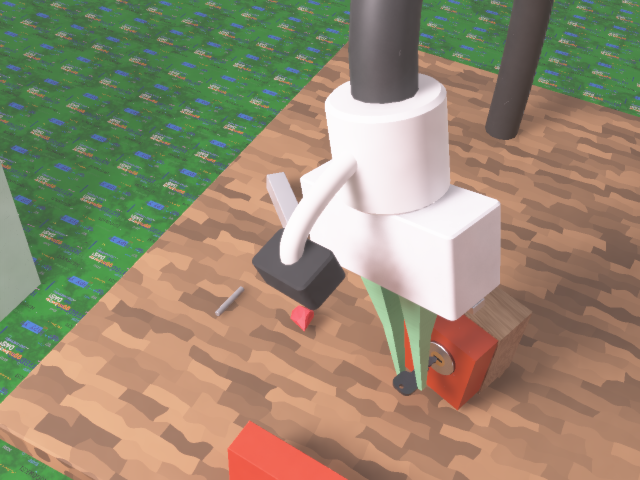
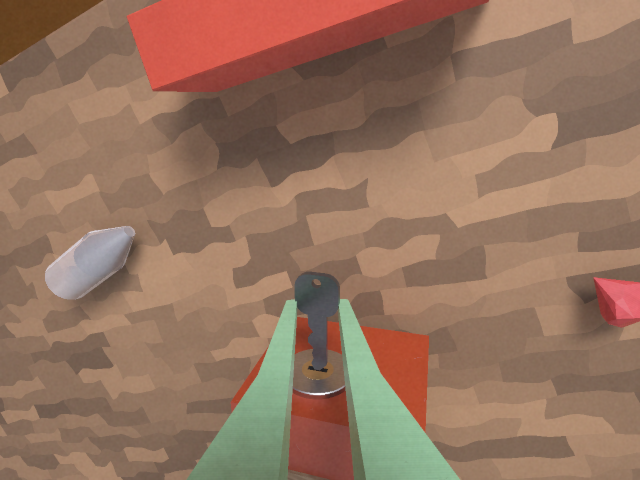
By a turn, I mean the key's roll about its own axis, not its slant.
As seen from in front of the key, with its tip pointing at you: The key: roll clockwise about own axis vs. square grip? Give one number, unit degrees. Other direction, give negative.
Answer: -16

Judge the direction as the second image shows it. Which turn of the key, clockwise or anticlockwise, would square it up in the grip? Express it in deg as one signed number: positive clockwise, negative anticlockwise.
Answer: -16

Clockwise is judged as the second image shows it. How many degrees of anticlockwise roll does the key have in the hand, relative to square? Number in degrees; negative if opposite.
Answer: -16

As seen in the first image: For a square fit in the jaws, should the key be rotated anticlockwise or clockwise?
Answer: anticlockwise
